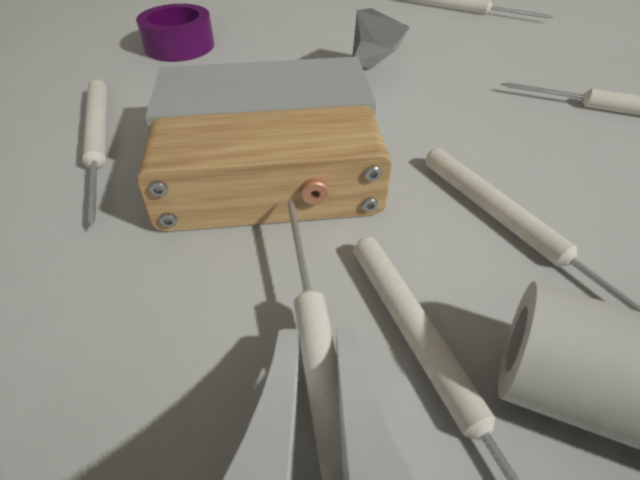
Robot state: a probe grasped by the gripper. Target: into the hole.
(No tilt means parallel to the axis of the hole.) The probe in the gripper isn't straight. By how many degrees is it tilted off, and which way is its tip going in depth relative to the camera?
5°, tip toward the camera
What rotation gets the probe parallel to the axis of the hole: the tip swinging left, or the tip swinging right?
right
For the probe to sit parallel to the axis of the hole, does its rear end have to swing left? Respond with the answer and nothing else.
yes
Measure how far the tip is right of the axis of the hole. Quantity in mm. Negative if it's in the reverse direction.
-7
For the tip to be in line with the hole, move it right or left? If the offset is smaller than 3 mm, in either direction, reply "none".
right
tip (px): (289, 197)
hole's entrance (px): (315, 194)
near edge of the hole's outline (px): (314, 190)
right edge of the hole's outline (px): (320, 194)
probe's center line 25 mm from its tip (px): (302, 267)
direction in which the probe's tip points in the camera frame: [-0.17, -0.75, 0.64]
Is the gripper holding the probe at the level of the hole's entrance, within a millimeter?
yes
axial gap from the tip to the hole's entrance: 0 mm
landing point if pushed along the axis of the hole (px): (289, 197)
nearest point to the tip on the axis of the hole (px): (315, 195)
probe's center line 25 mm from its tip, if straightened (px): (296, 263)
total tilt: 6 degrees
